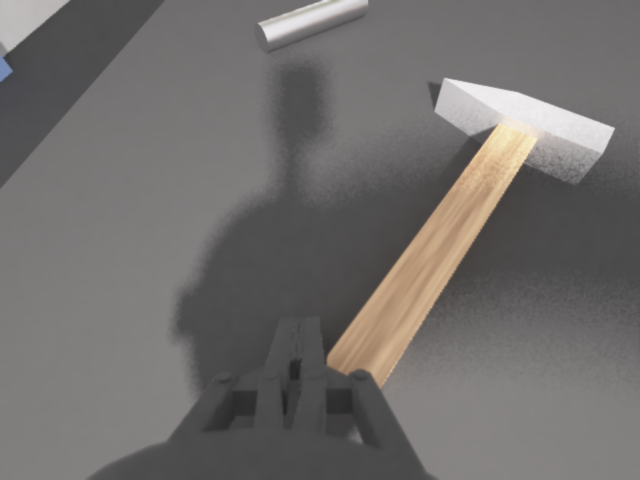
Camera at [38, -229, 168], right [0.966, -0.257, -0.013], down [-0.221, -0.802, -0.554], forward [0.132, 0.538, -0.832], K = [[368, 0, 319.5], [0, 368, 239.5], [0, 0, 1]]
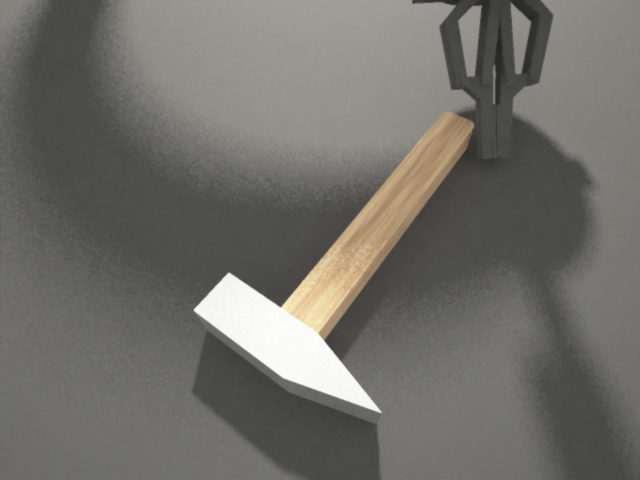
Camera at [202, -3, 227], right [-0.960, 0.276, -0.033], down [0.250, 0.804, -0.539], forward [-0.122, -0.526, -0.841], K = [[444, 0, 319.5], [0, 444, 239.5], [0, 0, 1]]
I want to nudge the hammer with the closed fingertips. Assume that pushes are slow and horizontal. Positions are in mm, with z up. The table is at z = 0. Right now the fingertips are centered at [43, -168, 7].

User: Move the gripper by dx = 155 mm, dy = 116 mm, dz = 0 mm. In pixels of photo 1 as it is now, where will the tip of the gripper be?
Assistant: [483, 111]

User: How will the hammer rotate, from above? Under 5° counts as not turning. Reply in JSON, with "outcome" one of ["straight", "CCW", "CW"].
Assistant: {"outcome": "CW"}

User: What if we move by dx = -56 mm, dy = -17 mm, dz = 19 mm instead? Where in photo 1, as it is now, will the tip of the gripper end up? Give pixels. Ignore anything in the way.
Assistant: [160, 388]
